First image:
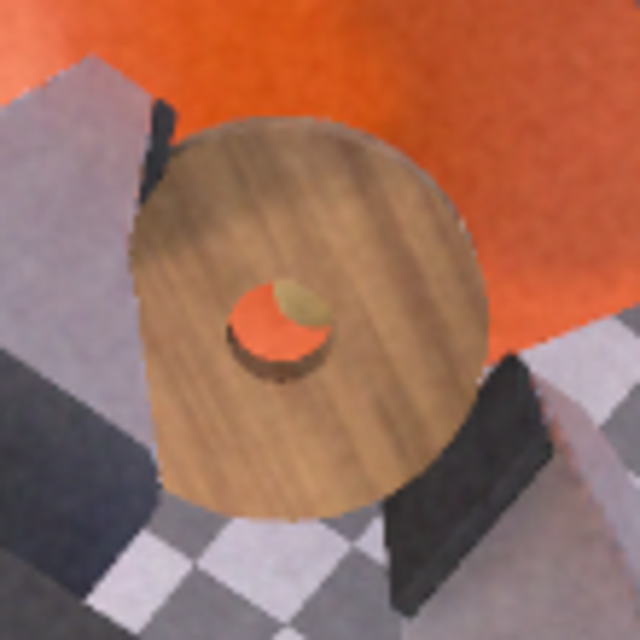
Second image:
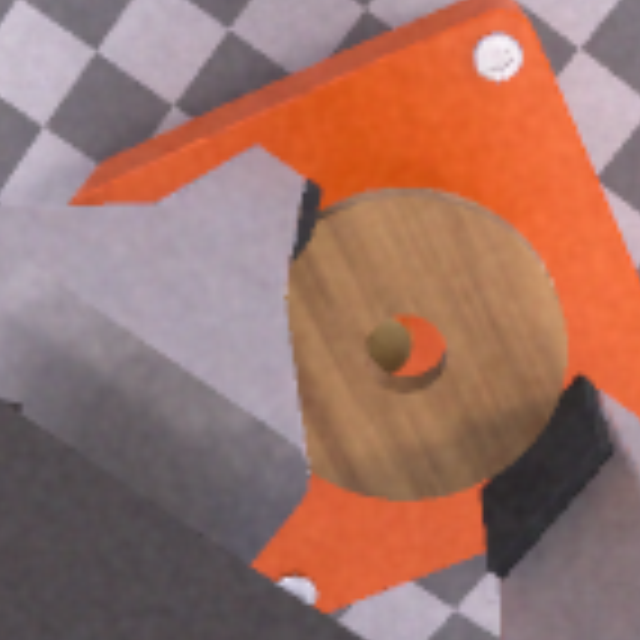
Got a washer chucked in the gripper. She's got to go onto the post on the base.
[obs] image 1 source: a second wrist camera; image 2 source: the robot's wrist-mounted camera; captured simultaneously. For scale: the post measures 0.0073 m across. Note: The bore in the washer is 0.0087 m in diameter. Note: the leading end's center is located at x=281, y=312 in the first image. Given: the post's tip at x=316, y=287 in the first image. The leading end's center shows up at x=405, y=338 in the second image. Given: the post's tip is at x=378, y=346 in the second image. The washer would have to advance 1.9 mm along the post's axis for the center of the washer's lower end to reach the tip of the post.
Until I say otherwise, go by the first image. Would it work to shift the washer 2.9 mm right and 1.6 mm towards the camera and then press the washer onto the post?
Yes. It's already straight, so go ahead.
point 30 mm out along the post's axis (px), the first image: x=316, y=419
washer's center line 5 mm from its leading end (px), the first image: x=281, y=332
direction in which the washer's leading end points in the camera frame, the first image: [0.00, -0.35, 0.94]
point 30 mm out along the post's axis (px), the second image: x=376, y=458
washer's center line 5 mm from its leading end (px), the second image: x=405, y=354
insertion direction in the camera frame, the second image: [-0.01, -0.36, 0.93]
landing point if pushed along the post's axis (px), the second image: x=405, y=332
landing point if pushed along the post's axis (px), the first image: x=281, y=304
